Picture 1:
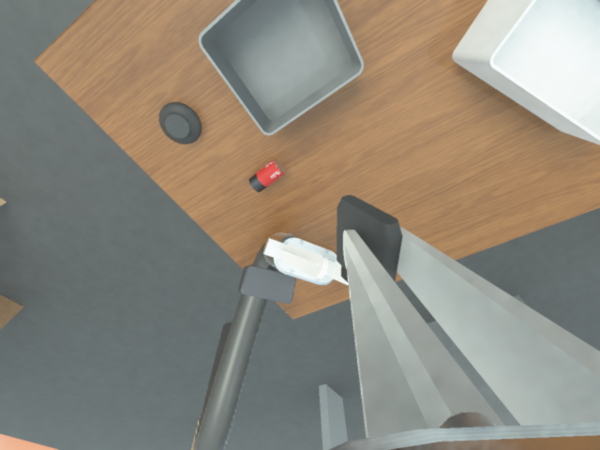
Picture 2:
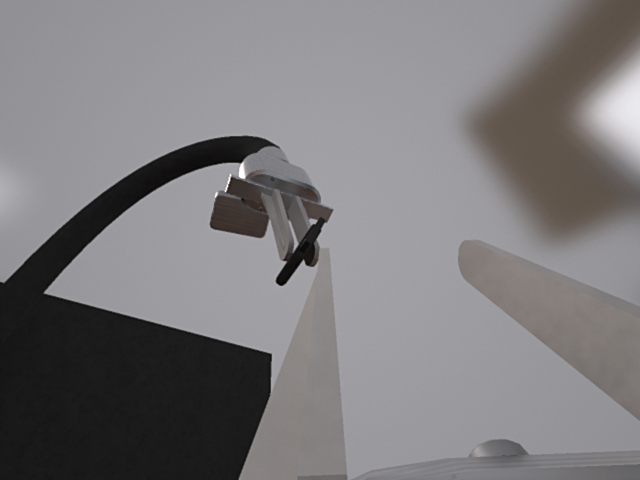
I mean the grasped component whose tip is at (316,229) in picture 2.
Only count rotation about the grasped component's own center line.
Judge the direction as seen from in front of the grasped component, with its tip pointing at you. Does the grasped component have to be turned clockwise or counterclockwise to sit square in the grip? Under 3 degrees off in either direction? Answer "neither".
Counterclockwise
